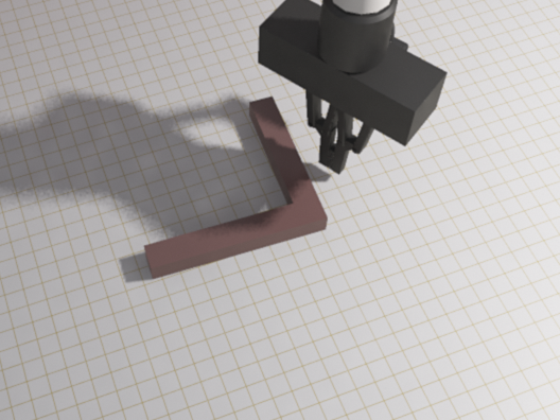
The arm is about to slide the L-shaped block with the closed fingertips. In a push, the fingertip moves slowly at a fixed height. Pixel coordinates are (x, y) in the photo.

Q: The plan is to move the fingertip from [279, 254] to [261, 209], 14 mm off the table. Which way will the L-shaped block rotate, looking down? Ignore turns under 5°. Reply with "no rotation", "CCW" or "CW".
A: no rotation

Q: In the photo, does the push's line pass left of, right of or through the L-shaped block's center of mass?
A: Through it

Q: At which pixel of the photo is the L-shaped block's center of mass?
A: [256, 200]
